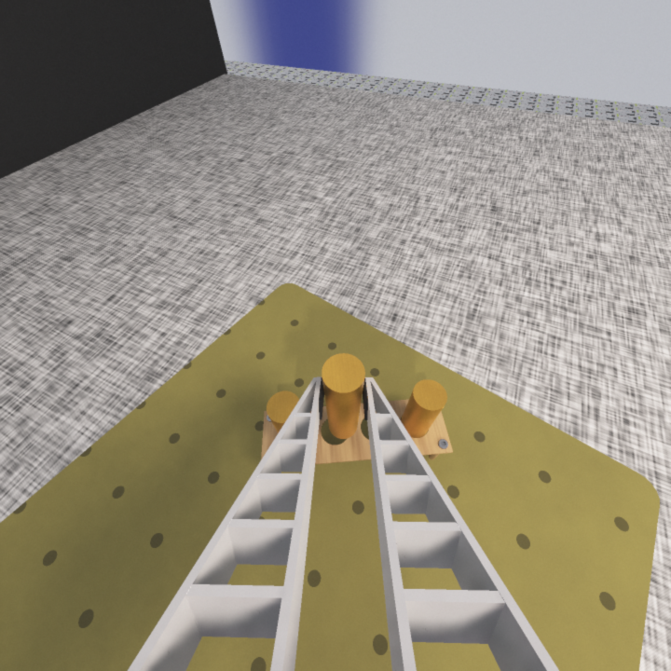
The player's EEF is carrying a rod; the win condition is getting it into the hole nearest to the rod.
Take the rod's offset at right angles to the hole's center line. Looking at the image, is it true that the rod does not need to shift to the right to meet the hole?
Yes
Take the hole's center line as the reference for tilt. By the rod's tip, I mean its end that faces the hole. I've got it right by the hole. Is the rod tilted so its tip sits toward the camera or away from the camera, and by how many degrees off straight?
Tip away from the camera, 4°
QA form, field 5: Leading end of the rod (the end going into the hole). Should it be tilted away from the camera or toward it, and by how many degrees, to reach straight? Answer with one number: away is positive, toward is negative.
-4°
